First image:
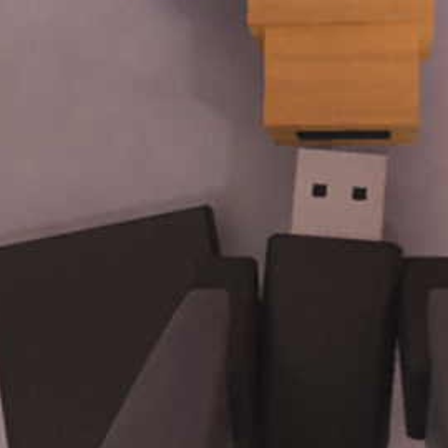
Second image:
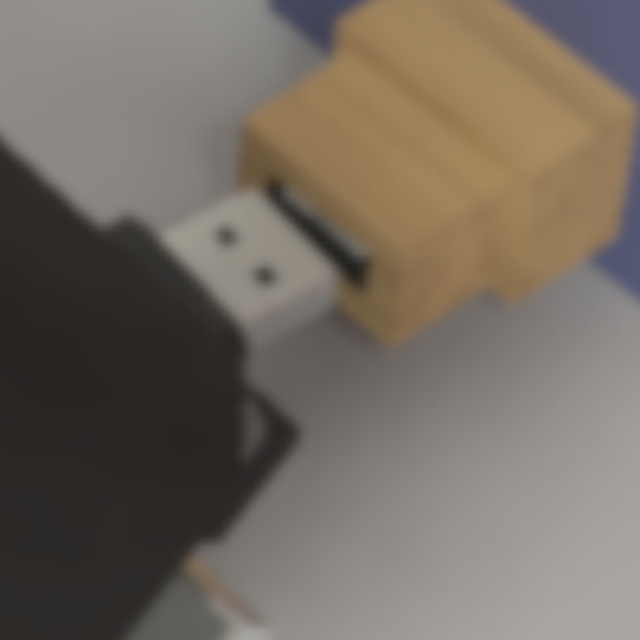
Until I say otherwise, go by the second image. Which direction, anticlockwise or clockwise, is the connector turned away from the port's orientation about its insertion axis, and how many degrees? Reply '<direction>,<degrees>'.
clockwise,4
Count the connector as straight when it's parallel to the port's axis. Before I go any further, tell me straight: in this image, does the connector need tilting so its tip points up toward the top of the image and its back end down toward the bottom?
Yes
